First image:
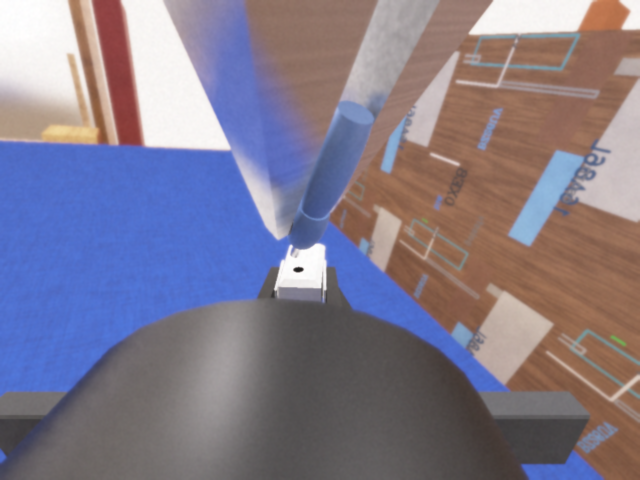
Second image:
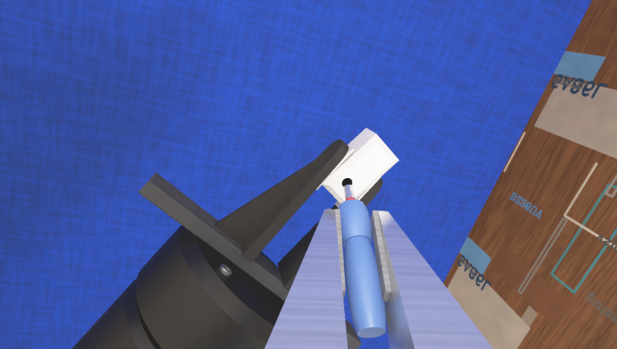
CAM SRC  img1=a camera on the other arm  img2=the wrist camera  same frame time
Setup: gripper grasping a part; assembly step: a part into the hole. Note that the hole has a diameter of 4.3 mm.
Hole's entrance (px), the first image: (298, 269)
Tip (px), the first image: (294, 254)
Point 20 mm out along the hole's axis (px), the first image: (295, 219)
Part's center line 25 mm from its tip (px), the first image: (314, 206)
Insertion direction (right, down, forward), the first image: [0.01, 0.88, 0.47]
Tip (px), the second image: (348, 187)
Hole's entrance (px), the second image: (347, 183)
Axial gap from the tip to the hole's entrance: 6.9 mm
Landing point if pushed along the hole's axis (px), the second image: (344, 182)
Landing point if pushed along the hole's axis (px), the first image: (295, 270)

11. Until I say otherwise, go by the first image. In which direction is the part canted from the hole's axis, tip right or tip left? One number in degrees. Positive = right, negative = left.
-15

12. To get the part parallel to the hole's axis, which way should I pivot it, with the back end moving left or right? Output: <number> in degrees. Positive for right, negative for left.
-15

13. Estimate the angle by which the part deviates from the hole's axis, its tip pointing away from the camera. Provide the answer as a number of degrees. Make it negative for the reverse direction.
27

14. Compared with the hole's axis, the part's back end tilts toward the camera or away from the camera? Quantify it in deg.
Toward, 27 deg

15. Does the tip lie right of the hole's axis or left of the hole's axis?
Left

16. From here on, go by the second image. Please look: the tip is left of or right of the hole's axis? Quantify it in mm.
Left, 1.1 mm
